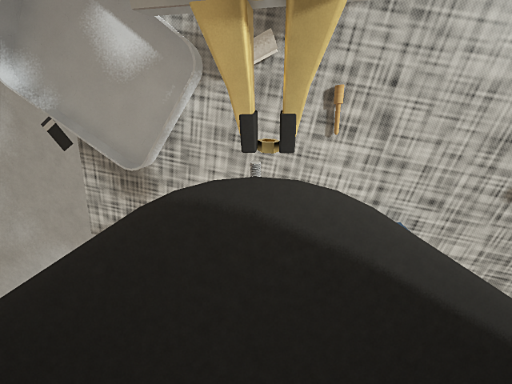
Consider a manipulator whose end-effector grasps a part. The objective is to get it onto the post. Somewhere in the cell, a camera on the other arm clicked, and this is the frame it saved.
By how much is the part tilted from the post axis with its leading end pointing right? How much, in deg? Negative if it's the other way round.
-2.5

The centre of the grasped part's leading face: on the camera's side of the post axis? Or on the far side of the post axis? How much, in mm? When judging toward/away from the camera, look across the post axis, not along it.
Unclear from this view: somewhere between 6.0 mm to the camera's side and 5.0 mm to the far side. I'd look again from closer, or from another side.

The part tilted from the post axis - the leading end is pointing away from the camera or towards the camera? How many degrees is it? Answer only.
Away, 0.4°

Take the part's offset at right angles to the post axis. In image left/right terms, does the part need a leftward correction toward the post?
Yes

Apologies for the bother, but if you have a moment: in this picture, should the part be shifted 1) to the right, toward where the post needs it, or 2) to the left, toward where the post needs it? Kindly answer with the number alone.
2
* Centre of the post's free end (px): (255, 161)
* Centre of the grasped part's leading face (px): (268, 150)
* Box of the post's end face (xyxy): [249, 160, 260, 163]
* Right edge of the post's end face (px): (260, 161)
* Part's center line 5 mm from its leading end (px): (268, 143)
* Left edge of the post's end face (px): (249, 161)
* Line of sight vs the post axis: 74.3°
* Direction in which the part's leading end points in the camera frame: [-0.03, 0.91, 0.41]
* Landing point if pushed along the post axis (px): (268, 162)
